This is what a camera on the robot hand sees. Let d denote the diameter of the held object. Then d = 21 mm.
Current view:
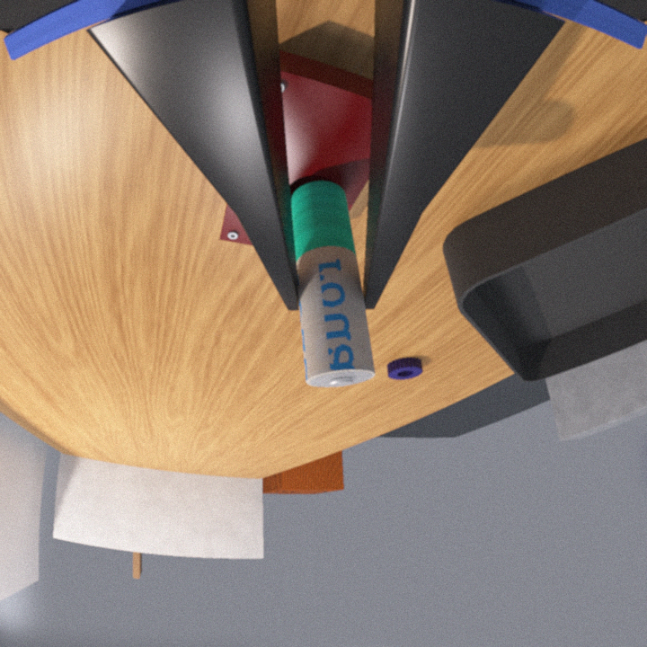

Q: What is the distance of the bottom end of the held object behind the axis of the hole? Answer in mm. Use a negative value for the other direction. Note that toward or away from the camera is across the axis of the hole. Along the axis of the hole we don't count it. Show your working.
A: Tip at x=318, y=199, hole at x=313, y=196
Gap along the axis ≈ 3.9 mm
Pushed straight in, it lands at x=318, y=192
Its miss has a component of 3.9 px toward the viewer
Scale that way ≈ 1.9 px/mm
Offset = 3.9 / 1.9 = 2.1 mm
Answer: -2.1
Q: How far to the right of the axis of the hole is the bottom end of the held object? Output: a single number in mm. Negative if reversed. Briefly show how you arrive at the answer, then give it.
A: Tip at x=318, y=199, hole at x=313, y=196
Gap along the axis ≈ 3.9 mm
Pushed straight in, it lands at x=318, y=192
Its miss has a component of 5.5 px to the right
Scale that way ≈ 2.55 px/mm
Offset = 5.5 / 2.55 = 2.2 mm
Answer: 2.2
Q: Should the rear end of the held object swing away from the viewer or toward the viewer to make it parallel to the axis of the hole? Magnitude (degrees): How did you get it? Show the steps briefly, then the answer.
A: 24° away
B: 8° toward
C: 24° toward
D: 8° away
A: If it were straight, the held object would be seen about 41° from end-on
It's seen about 49° from end-on
Its rear end leans 49 - 41 = 8° away from the viewer, so its tip points toward the viewer
Answer: B
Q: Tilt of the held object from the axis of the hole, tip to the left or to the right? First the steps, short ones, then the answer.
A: Tip at x=318, y=199
50 mm back along its center line: x=333, y=318
If it were straight, that would be at x=323, y=309
The difference has a component of 10.7 px to the right
At about 3.22 px/mm, that's 10.7 / 3.22 = 3.3 mm
Its rear end leans asin(3.3 / 50) = 4° that way, so its tip points to the left
Answer: Left
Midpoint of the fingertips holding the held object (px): x=331, y=304
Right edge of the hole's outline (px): x=340, y=196
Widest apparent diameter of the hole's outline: 55 px
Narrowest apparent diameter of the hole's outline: 41 px
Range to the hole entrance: 14.8 cm
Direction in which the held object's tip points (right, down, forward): [-0.11, -0.93, 0.36]
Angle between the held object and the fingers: 102°
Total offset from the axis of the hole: 3.0 mm
